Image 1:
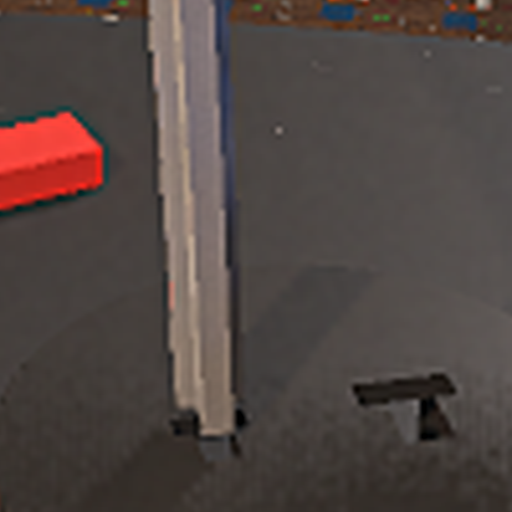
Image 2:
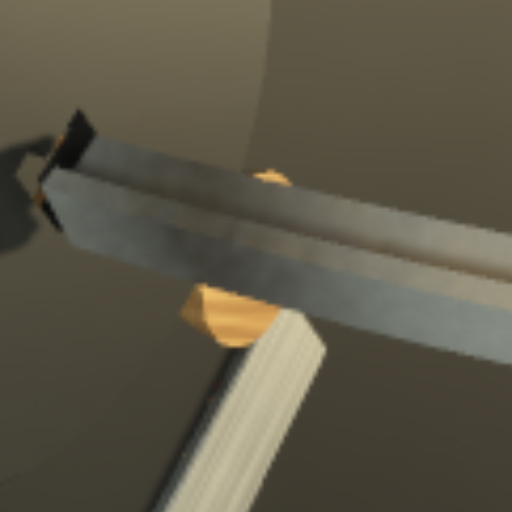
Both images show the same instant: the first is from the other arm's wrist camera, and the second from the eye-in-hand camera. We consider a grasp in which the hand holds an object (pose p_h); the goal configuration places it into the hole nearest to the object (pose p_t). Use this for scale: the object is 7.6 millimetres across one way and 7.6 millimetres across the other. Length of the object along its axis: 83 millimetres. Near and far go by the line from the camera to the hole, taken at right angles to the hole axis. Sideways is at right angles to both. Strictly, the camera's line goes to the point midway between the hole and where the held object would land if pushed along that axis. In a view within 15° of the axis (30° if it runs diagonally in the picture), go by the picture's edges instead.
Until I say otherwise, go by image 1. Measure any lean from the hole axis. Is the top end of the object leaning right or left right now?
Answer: Left
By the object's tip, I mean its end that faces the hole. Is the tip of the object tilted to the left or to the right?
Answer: The tip is tilted to the right.
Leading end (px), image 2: (77, 181)
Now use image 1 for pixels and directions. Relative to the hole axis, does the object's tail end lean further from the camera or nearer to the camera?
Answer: Nearer
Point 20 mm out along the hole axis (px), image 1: (217, 289)
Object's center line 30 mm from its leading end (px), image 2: (418, 271)
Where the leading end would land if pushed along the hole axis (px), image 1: (213, 430)
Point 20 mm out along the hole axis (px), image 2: (269, 222)
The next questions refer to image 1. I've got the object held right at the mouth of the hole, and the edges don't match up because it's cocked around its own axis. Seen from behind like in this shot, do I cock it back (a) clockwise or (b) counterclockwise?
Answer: b
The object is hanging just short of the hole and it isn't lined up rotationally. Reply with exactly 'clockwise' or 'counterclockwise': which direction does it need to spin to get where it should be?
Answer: counterclockwise
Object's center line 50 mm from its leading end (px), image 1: (192, 26)
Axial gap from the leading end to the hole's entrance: 2.2 mm
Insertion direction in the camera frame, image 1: [0.06, 0.74, 0.67]
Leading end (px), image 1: (213, 414)
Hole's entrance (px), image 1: (215, 436)
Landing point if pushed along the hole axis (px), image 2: (56, 174)
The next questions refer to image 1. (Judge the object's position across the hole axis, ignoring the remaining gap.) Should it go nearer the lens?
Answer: Yes
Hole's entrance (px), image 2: (63, 163)
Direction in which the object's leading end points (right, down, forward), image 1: [0.11, 0.71, 0.70]
